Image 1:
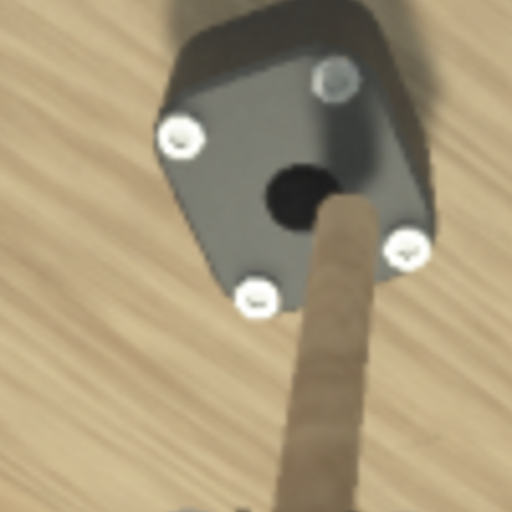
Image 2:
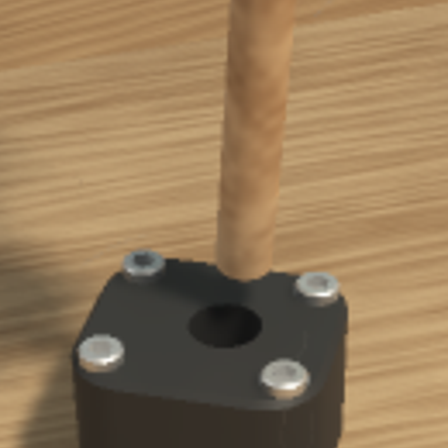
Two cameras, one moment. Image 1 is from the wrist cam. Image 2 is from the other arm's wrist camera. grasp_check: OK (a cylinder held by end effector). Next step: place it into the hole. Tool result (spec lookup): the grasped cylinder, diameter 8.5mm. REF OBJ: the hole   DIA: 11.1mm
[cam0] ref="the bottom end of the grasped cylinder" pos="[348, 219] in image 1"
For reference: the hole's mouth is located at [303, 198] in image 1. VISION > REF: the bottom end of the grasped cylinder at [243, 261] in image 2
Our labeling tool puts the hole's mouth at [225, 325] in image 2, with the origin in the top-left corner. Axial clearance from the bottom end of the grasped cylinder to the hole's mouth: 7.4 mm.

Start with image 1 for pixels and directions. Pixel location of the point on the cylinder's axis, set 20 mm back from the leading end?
[336, 318]
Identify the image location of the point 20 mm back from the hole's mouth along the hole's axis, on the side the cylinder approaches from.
[298, 275]
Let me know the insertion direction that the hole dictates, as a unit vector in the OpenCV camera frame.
[0.05, -0.30, 0.95]
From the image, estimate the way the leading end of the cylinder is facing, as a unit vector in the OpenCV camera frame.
[0.12, -0.42, 0.90]
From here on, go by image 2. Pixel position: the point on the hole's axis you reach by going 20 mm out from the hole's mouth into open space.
[223, 207]
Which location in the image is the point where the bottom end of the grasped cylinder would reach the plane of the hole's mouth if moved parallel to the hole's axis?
[243, 303]
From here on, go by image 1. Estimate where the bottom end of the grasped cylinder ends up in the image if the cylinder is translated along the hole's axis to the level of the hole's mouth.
[348, 192]
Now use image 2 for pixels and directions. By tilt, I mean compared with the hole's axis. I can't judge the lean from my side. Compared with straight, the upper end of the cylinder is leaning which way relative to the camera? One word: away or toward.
toward
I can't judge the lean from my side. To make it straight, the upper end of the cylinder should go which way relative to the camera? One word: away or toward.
away
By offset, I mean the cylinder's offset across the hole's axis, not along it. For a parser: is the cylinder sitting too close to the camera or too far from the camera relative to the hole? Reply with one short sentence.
It is too far from the camera.
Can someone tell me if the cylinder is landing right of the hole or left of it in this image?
It's landing right of it.
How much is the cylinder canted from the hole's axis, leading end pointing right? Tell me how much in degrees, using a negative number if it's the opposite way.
-3
